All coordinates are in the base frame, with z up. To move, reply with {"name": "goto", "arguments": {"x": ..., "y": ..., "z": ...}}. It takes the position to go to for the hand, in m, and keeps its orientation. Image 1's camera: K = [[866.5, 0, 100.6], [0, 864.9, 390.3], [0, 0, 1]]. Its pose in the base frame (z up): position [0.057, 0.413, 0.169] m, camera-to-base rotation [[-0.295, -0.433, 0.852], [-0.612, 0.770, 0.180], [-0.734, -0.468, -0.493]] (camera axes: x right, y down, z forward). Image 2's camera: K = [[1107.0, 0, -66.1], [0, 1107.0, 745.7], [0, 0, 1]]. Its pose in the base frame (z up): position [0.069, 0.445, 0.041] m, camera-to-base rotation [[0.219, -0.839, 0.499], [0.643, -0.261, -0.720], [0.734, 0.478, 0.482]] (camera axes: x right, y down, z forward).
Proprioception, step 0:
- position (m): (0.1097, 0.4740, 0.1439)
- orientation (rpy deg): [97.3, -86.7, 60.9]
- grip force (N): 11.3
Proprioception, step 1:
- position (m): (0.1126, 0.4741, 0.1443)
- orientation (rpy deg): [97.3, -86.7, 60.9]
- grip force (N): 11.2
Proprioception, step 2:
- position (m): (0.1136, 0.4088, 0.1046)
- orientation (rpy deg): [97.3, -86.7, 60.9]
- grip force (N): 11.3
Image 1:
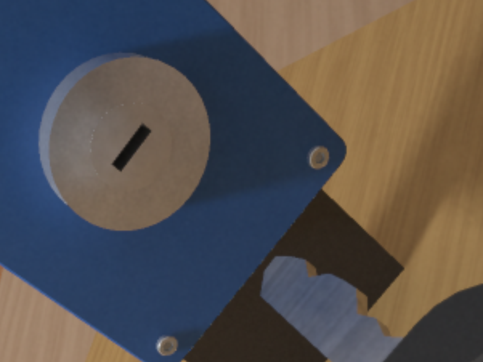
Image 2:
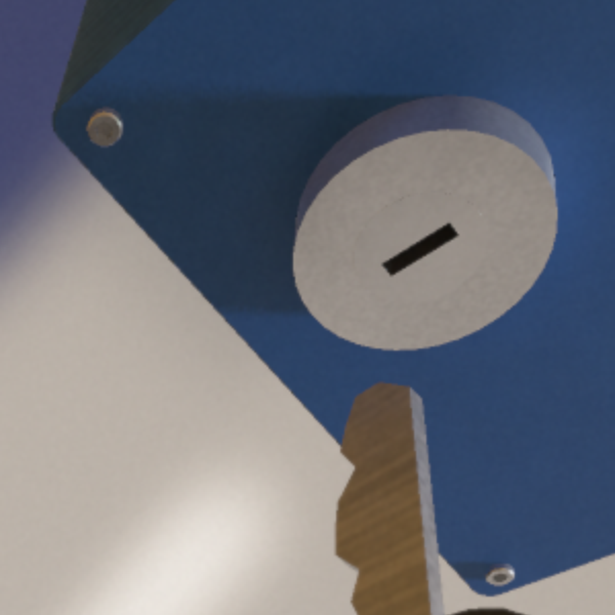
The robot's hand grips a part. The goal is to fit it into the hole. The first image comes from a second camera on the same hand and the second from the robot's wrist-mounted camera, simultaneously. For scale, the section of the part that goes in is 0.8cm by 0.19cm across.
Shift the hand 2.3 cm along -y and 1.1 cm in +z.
{"name": "goto", "arguments": {"x": 0.1136, "y": 0.3858, "z": 0.1156}}

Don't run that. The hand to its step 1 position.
{"name": "goto", "arguments": {"x": 0.1126, "y": 0.4741, "z": 0.1443}}

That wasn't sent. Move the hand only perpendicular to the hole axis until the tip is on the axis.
{"name": "goto", "arguments": {"x": 0.1136, "y": 0.4068, "z": 0.1163}}
